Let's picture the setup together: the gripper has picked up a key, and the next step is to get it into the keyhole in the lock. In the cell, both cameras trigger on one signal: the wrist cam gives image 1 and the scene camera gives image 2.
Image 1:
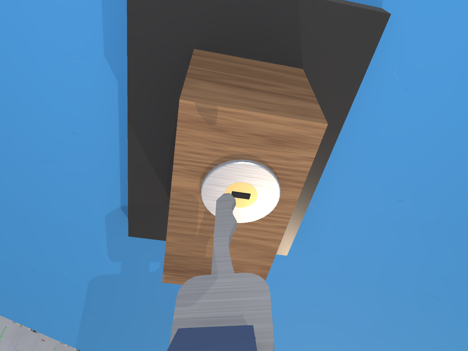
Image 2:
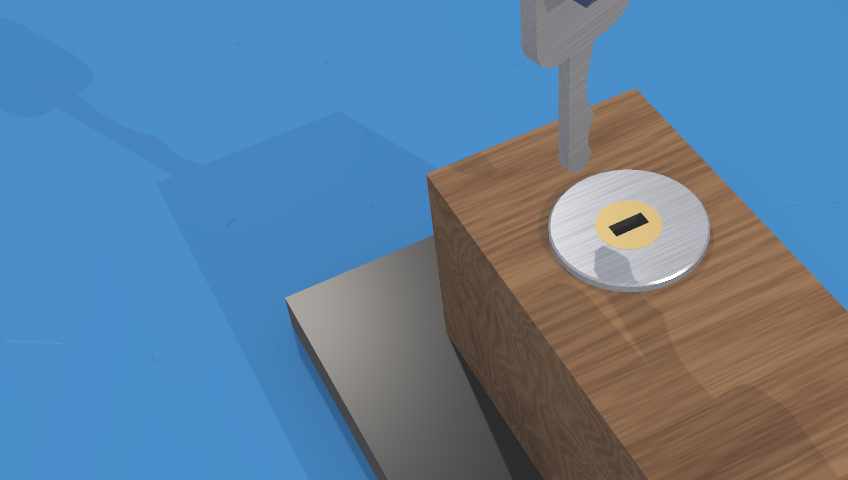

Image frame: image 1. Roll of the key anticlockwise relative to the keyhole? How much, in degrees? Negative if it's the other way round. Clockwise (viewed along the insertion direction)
17
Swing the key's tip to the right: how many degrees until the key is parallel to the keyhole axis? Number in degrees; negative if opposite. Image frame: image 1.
-1
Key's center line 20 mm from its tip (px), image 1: (225, 242)
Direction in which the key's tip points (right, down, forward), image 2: [0.07, 0.64, 0.76]
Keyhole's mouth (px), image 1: (240, 195)
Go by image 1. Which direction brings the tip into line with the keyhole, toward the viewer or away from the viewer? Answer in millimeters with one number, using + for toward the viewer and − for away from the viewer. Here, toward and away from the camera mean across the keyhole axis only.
-9.6
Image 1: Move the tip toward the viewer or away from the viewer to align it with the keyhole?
Away
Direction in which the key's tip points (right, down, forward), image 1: [0.01, -0.64, 0.76]
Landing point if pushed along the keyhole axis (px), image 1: (227, 175)
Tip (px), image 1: (227, 195)
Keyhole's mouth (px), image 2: (628, 224)
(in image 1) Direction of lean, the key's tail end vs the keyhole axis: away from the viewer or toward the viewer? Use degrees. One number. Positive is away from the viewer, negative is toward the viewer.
3
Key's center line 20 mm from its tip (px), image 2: (577, 91)
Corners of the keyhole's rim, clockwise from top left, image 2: (608, 226), (640, 212), (649, 222), (616, 236)
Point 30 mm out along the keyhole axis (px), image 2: (631, 108)
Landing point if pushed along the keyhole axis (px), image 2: (576, 209)
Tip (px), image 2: (575, 168)
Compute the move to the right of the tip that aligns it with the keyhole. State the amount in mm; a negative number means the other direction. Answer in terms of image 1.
4.8
